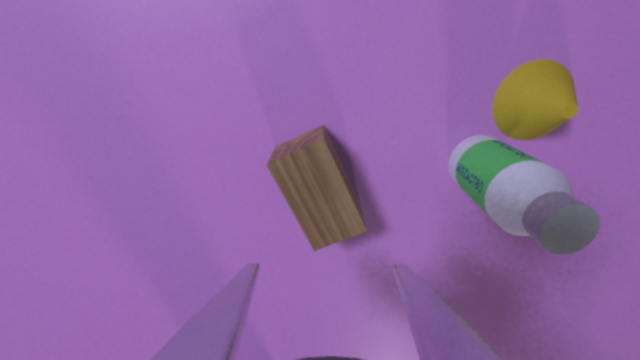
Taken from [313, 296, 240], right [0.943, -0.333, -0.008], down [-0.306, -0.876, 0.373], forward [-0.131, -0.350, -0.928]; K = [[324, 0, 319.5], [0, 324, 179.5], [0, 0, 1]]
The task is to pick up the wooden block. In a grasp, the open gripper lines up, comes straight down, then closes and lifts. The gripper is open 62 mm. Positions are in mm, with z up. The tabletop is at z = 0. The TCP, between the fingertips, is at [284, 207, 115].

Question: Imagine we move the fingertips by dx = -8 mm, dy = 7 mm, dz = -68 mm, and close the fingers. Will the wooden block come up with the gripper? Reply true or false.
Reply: false

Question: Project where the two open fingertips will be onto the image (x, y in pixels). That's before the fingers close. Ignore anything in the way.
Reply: [263, 196] and [358, 197]

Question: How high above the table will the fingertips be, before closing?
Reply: 47 mm
